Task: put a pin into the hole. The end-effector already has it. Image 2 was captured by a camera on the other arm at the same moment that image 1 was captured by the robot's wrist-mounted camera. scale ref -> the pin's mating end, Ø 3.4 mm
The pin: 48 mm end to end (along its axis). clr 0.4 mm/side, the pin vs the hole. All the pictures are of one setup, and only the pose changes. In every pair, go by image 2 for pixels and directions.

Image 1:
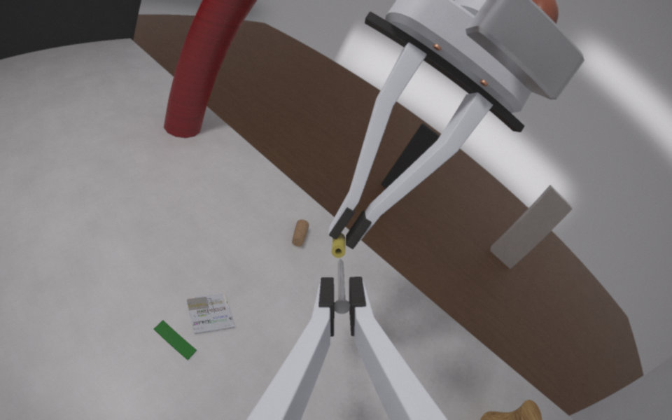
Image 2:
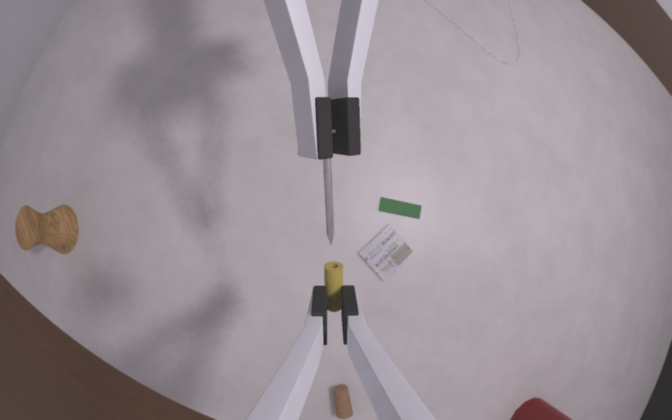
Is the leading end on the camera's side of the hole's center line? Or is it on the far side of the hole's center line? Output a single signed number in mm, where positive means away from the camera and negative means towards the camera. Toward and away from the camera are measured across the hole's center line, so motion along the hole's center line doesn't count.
-1
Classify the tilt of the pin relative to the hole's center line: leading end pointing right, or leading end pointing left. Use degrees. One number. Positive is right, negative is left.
2

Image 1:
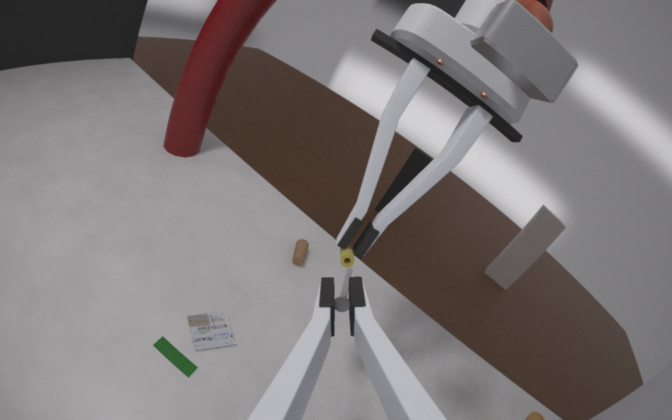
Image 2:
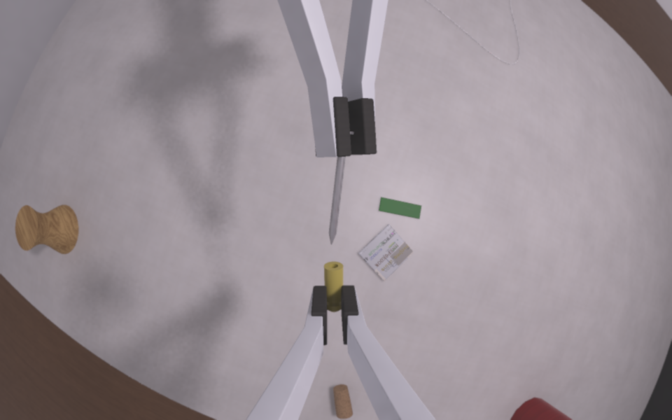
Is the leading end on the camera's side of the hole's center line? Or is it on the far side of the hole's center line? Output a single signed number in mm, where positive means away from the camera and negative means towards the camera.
-1
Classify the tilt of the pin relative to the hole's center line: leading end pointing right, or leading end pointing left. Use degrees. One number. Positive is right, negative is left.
-7
